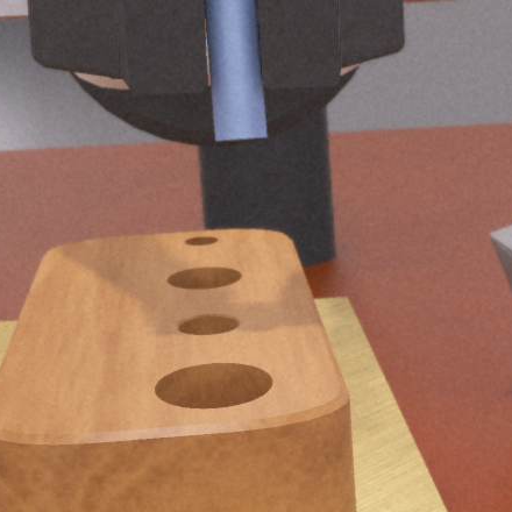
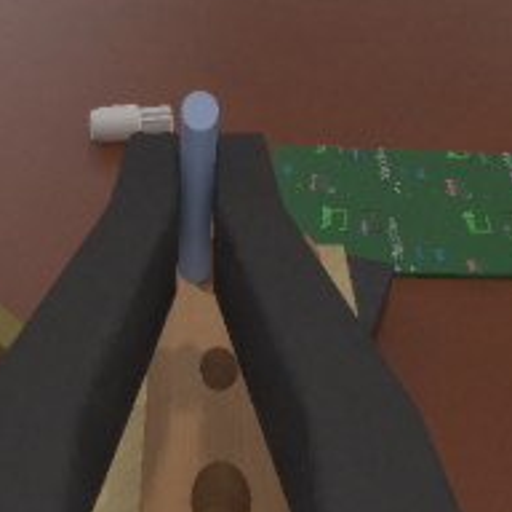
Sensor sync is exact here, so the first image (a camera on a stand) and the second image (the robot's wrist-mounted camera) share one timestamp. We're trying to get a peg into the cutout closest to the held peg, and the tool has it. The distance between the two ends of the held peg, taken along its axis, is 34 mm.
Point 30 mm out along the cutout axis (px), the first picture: (189, 75)
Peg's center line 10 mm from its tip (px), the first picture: (234, 53)
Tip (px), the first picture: (241, 139)
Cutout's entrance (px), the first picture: (208, 324)

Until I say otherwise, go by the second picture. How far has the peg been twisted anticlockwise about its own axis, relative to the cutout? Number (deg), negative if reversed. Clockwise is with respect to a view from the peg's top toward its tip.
0
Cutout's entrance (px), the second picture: (218, 367)
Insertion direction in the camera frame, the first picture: [0.05, 0.98, 0.20]
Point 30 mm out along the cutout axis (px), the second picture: (224, 244)
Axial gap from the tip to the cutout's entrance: 23 mm
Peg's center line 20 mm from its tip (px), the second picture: (197, 178)
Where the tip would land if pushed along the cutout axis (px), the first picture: (254, 327)

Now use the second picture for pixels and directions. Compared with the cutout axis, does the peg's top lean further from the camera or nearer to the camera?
Nearer
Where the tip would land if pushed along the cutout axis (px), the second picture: (191, 352)

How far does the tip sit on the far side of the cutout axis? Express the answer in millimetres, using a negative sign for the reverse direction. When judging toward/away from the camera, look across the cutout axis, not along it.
4
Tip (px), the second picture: (193, 262)

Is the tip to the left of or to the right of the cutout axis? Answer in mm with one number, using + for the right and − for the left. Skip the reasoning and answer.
-6

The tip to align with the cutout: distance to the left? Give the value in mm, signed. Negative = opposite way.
-6
